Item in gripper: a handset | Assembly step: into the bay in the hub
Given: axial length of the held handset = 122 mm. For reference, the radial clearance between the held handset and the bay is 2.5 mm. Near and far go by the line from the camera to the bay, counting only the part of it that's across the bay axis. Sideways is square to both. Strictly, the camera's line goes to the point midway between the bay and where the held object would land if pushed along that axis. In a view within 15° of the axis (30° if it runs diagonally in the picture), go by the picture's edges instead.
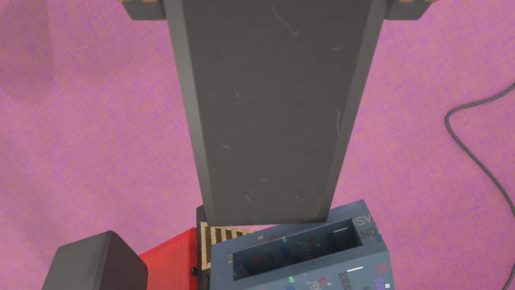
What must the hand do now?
Tilt the handset's back end 19 degrees to the left and 10 degrees further from the camera, pivoting on its leading end. Twist it 3 degrees anticlockwise, as seen from its back end. Shift the handset 2.9 mm to the right and 11.6 mm nearer to the camera. Then slide it straight in.
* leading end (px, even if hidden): [266, 218]
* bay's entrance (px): [292, 248]
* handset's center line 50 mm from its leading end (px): [270, 123]
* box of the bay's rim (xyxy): [232, 217, 362, 280]
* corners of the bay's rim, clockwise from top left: [232, 252], [350, 217], [362, 244], [233, 280]
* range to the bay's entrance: 12.7 cm
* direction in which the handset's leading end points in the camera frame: [0.00, 0.75, 0.66]
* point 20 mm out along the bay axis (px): [277, 222]
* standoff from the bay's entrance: 11.1 mm
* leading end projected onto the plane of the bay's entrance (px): [274, 232]
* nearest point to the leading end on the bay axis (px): [284, 234]
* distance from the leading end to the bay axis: 12.0 mm
